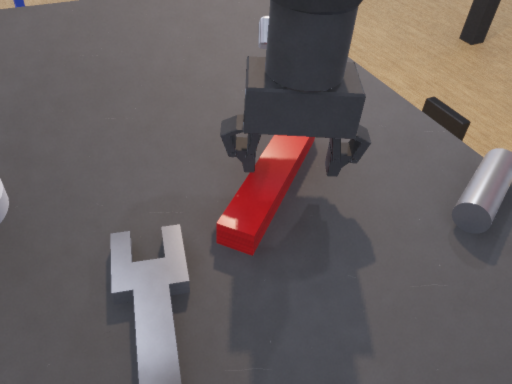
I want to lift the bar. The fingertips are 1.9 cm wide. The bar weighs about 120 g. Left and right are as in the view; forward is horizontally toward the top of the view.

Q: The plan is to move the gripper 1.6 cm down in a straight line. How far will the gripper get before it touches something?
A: About 0.3 cm
